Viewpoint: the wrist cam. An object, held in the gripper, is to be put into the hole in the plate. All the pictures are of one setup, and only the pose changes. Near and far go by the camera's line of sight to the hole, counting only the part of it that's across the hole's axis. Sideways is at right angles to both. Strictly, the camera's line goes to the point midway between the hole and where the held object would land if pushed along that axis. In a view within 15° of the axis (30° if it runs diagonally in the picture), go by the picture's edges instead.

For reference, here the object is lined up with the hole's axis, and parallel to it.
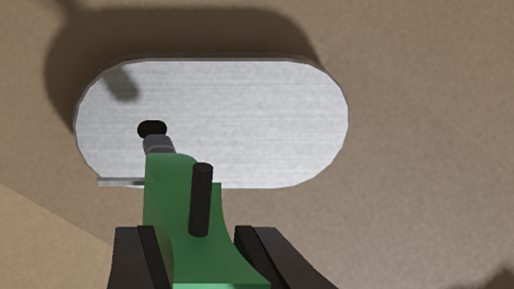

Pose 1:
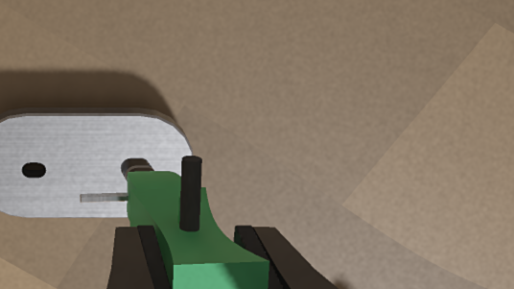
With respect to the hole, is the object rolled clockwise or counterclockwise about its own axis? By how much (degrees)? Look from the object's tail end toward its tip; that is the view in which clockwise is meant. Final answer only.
0°
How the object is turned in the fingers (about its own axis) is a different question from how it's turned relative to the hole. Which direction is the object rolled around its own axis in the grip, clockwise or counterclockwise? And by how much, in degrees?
0°
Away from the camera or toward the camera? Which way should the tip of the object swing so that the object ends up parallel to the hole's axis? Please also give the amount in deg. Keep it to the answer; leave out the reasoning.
Toward, 7°
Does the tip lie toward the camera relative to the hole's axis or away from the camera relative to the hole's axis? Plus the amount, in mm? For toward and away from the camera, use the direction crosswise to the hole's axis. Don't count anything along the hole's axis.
Toward, 12.8 mm
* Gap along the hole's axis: 28.2 mm

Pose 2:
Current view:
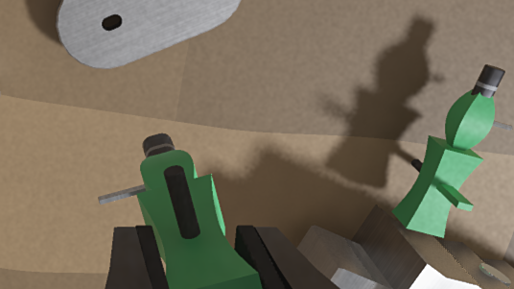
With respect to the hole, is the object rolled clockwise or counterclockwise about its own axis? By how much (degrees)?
Clockwise, 7°
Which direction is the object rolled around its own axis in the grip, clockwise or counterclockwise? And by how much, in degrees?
Counterclockwise, 17°
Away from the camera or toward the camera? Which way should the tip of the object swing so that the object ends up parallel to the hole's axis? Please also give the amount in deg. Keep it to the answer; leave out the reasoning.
0°
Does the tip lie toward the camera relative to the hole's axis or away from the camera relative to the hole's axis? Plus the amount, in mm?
Away, 2.4 mm
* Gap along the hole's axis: 59.9 mm

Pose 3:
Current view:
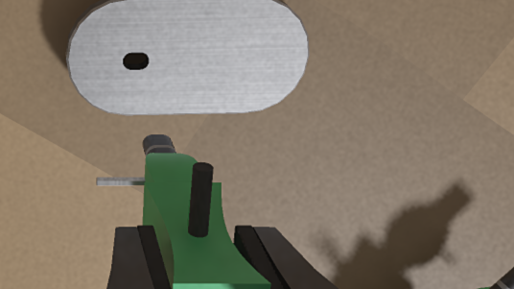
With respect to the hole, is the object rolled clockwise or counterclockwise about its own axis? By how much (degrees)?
Clockwise, 1°
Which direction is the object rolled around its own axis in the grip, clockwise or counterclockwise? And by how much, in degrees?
0°
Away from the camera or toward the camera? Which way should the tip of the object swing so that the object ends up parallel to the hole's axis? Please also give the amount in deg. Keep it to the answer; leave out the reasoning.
0°
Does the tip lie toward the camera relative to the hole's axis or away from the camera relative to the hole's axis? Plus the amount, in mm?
Away, 4.7 mm
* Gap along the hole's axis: 24.2 mm

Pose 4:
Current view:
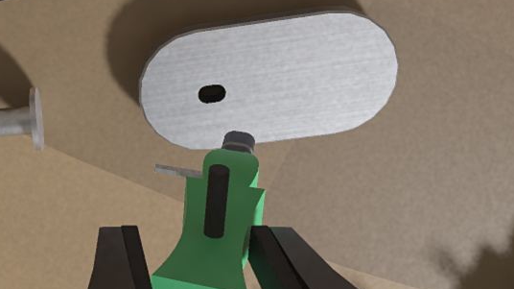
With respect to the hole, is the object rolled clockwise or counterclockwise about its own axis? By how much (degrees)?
Clockwise, 10°
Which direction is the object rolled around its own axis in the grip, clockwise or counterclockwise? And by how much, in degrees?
0°
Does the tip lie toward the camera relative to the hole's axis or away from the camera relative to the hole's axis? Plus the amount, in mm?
Away, 0.6 mm
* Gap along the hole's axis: 18.6 mm

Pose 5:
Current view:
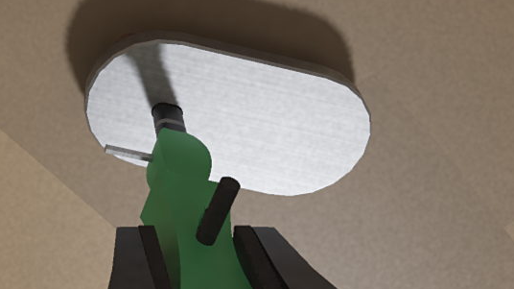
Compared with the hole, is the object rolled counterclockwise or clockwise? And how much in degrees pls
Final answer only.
0°
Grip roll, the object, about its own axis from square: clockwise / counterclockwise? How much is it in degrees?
Clockwise, 13°
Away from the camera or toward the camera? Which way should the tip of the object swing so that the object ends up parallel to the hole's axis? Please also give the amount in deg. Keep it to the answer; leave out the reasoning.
0°
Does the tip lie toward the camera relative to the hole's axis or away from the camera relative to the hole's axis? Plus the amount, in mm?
0.0 mm
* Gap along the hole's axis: 0.2 mm

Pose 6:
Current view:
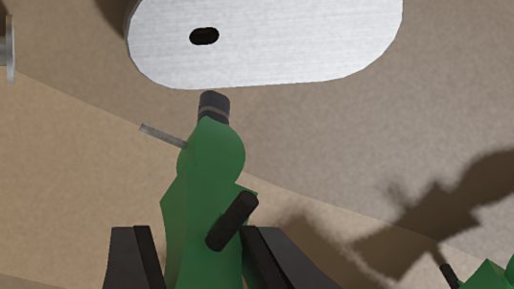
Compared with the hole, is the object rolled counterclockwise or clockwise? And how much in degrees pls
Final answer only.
Clockwise, 23°
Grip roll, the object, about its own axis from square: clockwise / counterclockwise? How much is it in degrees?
Clockwise, 19°
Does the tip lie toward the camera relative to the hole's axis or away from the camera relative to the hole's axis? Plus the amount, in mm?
Away, 2.3 mm
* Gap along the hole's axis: 12.9 mm

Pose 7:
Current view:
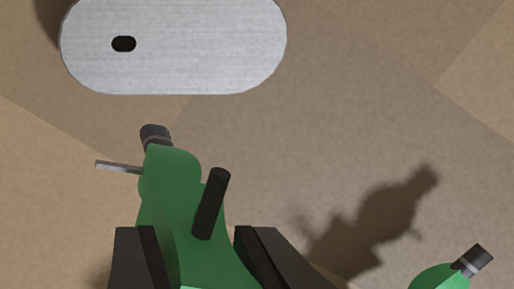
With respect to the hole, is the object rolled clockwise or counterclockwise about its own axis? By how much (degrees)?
Clockwise, 11°
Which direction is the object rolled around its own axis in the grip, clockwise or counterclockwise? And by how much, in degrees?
Clockwise, 11°
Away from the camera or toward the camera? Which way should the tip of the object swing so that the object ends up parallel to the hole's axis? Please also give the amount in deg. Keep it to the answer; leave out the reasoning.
Away, 2°
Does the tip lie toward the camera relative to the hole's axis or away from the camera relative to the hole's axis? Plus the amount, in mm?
Away, 3.4 mm
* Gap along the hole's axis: 32.3 mm
